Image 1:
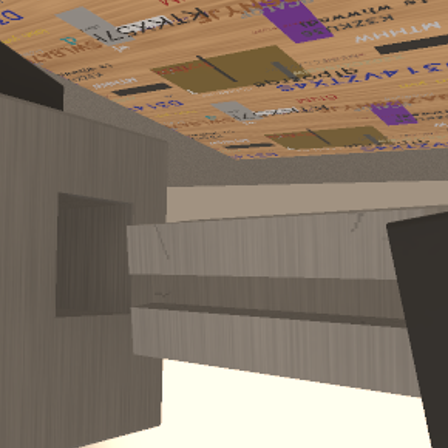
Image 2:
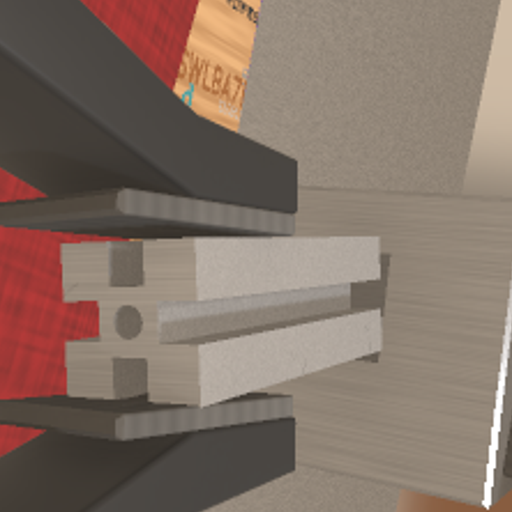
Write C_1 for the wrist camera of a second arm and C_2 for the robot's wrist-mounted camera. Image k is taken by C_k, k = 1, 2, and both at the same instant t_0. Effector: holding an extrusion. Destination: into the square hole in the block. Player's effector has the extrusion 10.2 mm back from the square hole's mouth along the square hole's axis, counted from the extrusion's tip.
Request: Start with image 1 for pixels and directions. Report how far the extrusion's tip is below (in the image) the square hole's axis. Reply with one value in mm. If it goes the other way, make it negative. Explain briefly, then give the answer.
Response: Tip at x=169, y=283, square hole at x=96, y=256
Gap along the axis ≈ 10.2 mm
Pushed straight in, it lands at x=103, y=281
Its miss has a component of 24.1 px toward the bottom of the picture
Scale that way ≈ 7.39 px/mm
Offset = 24.1 / 7.39 = 3.3 mm
So: 3.3
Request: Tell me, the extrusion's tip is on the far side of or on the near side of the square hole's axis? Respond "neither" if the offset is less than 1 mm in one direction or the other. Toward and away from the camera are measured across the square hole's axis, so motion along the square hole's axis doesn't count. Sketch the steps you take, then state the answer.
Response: Image 1: tip at x=169, y=283, square hole at x=96, y=256
Image 2: tip at x=327, y=294, square hole at x=333, y=302
Let g be the gap along the axis, d the offset away from image 1's camera, and s the offset downward in image 1
s ≈ 3.3 mm
In image 1 it looks 8.9 mm out along the axis: 0.77 g + 0.63 d - 0.02 s = 8.9
In image 2 it looks -1.1 mm across the axis (down is positive): -0.99 d + 0.12 s = -1.1
Solving: g = 10.4 mm, d = 1.5 mm
So: far side
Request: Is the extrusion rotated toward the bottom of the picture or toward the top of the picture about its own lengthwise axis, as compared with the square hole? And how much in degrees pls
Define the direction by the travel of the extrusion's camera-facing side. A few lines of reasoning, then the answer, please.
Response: Across its tip, its midline runs from x=166, y=222 to x=172, y=343
Matched to the square hole, that would run from x=170, y=222 to x=167, y=343
So it's rolled about 7° toward the bottom of the picture
So: 7° down
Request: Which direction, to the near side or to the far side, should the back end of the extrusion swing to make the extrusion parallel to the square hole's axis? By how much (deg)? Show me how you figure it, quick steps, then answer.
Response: If it were straight, the extrusion would be seen about 57° from end-on
It's seen about 54° from end-on
Its back end leans 57 - 54 = 3° to the near side, so its tip points to the far side
So: 3° to the far side
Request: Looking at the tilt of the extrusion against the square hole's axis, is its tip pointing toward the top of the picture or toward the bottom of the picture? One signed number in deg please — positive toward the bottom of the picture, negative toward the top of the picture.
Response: 0
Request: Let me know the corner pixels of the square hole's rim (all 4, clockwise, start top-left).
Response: x=58, y=191, x=133, y=203, x=130, y=313, x=55, y=317
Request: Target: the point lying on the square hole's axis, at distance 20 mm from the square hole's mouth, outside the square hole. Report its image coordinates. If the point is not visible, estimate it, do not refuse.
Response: x=239, y=256
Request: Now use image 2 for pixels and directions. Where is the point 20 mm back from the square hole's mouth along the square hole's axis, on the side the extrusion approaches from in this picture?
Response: x=273, y=303
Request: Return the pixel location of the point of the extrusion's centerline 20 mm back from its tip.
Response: x=260, y=303
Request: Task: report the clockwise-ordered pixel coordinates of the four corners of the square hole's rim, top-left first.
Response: x=290, y=244, x=390, y=254, x=378, y=363, x=279, y=347
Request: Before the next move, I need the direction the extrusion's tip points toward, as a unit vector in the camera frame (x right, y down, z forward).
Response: [0.52, -0.07, 0.85]
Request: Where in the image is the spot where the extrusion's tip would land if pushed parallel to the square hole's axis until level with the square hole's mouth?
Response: x=354, y=294
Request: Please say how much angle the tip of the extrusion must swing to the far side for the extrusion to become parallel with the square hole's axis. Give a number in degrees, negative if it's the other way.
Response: 0
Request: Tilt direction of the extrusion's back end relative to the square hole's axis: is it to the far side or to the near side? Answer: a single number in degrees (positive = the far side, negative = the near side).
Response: 0
